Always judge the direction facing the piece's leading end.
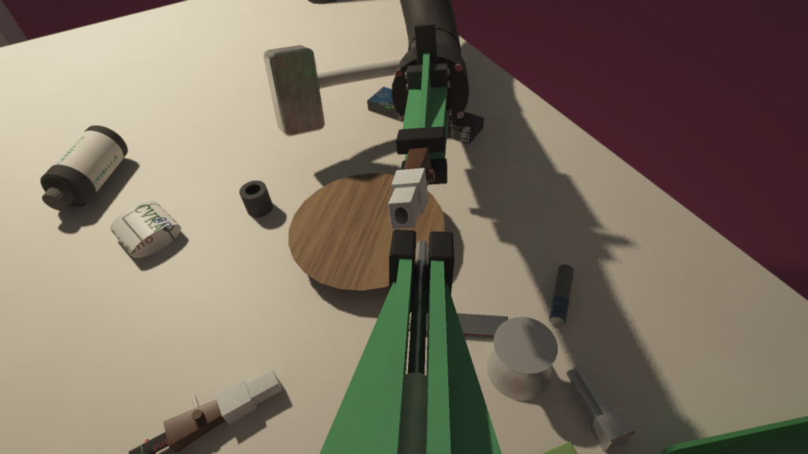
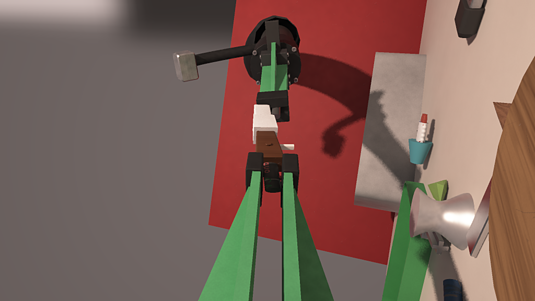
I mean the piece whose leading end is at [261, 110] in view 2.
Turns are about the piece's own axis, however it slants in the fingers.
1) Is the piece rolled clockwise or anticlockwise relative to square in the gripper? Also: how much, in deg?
3 degrees anticlockwise
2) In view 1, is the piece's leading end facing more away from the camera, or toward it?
Toward
